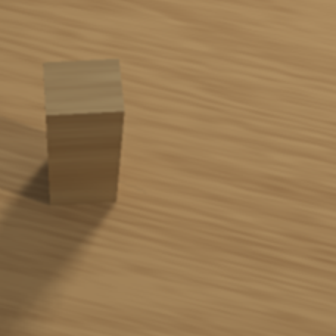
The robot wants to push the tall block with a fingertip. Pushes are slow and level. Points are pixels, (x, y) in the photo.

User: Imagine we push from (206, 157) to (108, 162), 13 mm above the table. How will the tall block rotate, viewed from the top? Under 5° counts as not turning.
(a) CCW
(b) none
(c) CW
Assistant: b
